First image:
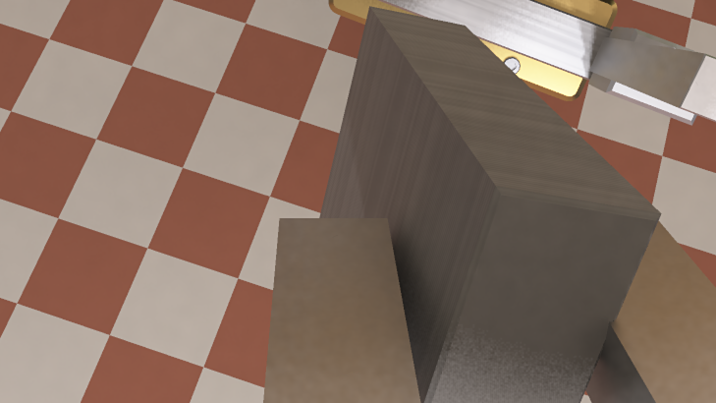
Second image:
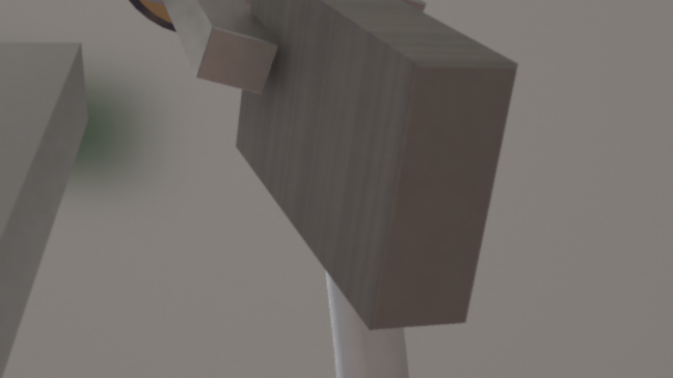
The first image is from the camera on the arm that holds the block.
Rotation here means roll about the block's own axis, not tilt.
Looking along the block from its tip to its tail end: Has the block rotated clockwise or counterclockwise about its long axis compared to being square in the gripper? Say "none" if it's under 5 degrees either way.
Counterclockwise
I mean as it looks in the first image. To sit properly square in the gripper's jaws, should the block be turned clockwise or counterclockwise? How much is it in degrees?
12 degrees counterclockwise
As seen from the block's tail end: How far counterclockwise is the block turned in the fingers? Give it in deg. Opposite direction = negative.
-12
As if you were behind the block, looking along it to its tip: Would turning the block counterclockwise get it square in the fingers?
Yes
